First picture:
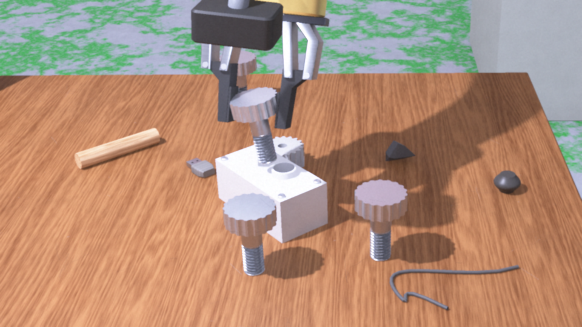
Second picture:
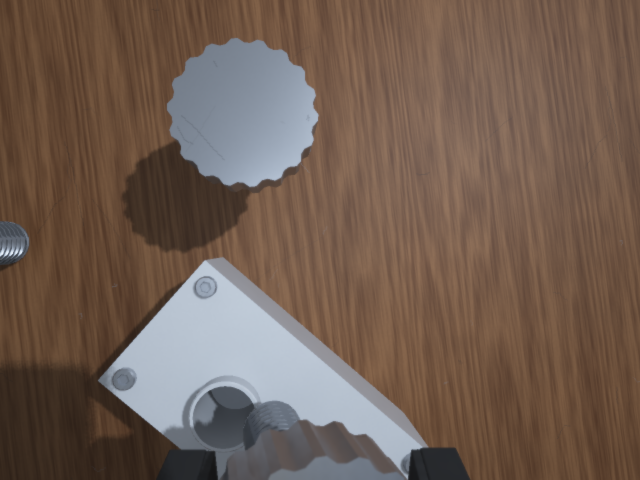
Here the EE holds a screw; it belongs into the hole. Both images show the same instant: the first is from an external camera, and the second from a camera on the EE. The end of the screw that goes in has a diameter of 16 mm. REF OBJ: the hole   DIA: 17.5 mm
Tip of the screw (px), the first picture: (267, 160)
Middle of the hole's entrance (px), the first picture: (283, 167)
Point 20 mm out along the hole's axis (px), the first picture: (282, 145)
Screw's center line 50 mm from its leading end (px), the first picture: (254, 103)
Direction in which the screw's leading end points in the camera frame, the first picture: [0.20, 0.89, 0.42]
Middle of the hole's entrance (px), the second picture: (224, 417)
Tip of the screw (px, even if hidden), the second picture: (271, 428)
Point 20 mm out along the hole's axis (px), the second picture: (212, 451)
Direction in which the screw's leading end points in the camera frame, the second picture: [-0.24, 0.01, 0.97]
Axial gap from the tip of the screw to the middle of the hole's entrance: 5.2 mm
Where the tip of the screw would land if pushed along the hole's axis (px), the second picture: (272, 420)
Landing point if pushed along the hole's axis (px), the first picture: (268, 165)
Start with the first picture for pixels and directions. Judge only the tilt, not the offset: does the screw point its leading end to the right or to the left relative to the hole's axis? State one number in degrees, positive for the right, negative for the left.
9
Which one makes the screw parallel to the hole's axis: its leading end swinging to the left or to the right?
Left
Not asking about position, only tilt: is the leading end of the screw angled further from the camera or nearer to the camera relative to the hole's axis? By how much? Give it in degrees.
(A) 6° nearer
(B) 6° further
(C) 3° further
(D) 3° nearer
D
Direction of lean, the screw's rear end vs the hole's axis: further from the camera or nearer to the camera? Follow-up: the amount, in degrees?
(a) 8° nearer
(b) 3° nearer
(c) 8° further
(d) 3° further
d
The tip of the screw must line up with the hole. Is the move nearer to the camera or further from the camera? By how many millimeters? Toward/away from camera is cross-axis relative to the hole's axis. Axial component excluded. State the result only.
Nearer, 4.7 mm
